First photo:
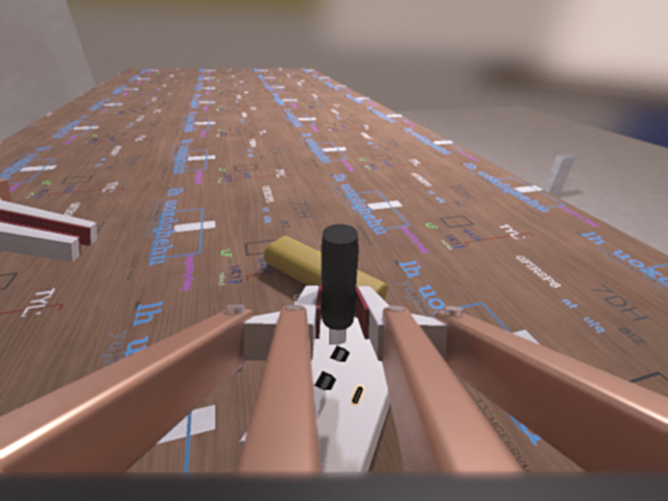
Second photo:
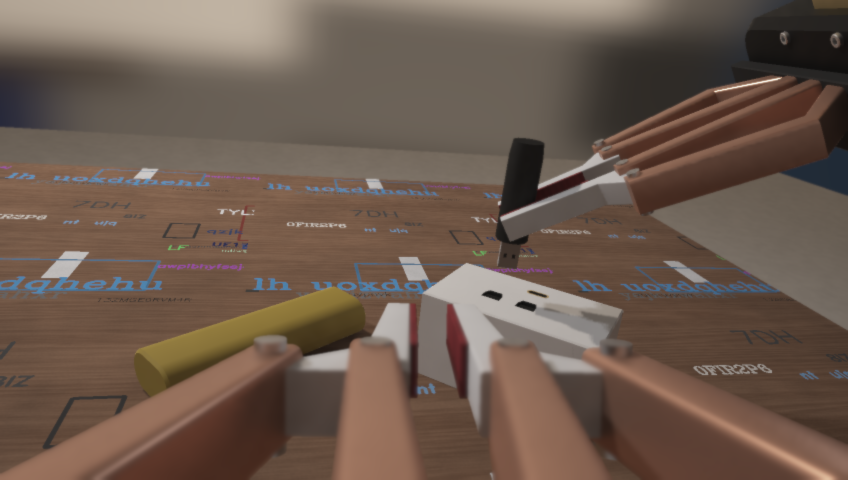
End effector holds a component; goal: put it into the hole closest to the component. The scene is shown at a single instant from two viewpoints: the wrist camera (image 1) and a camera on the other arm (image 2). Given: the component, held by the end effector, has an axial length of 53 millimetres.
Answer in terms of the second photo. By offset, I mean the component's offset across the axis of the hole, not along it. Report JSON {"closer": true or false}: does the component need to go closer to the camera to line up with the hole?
{"closer": false}
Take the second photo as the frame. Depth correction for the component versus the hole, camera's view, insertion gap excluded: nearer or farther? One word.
farther
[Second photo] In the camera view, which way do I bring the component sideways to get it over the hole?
To the left
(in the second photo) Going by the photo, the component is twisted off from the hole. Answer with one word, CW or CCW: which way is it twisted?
CCW
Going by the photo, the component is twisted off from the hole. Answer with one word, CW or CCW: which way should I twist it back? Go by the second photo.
CW
